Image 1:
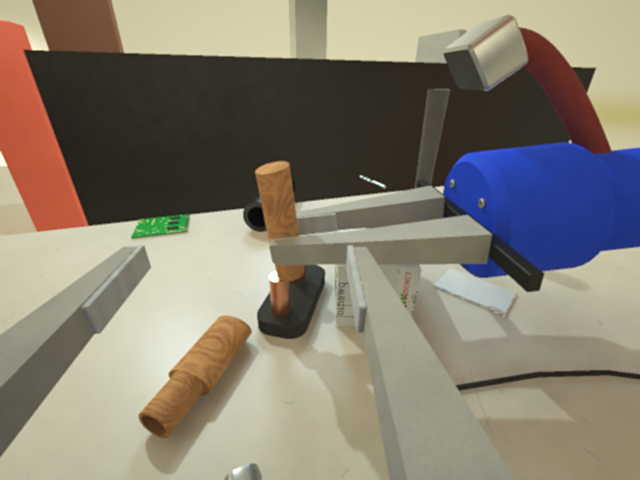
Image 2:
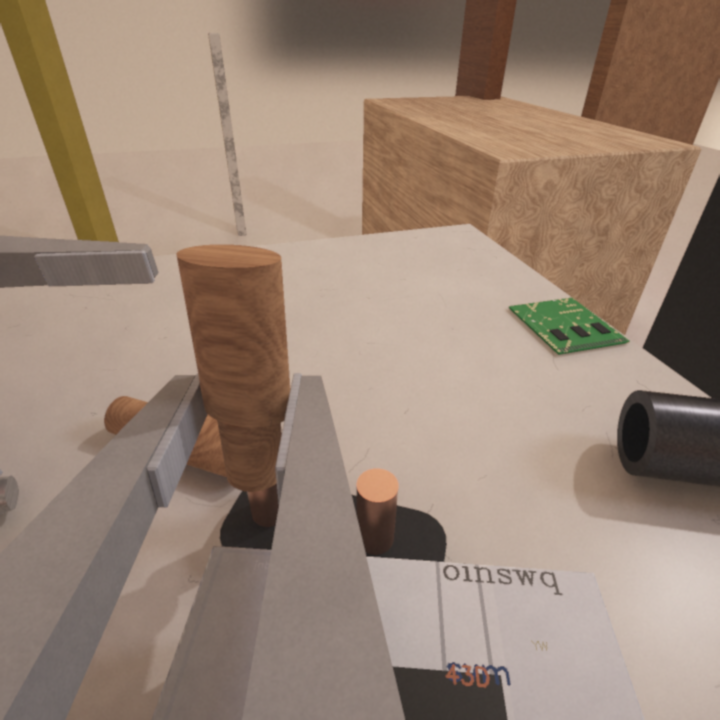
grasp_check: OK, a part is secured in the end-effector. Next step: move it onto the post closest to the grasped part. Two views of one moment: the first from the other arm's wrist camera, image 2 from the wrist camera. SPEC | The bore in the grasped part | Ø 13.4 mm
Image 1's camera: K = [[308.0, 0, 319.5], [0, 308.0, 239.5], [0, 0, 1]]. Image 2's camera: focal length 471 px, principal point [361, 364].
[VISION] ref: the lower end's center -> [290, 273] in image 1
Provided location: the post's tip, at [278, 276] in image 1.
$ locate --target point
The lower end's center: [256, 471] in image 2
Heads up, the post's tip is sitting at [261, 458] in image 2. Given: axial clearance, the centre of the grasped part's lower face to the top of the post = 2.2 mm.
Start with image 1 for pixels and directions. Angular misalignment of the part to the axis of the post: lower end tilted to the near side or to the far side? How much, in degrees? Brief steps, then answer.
If it were straight, the part would be seen about 57° from end-on
It's seen about 57° from end-on
Its upper end leans 57 - 57 = 0°
=> 0°
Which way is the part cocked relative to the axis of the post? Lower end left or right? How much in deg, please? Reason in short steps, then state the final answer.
Lower end at [290, 273]
50 mm back along its center line: [277, 195]
If it were straight, that would be at [287, 195]
The difference has a component of 9.8 px left
At about 1.87 px/mm, that's 9.8 / 1.87 = 5.2 mm
Its upper end leans asin(5.2 / 50) = 6° that way, so its lower end points right
=> right, 6°
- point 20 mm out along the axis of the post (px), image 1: [277, 247]
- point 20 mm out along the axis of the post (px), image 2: [253, 410]
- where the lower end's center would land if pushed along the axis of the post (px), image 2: [256, 476]
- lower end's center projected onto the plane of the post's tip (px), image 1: [290, 276]
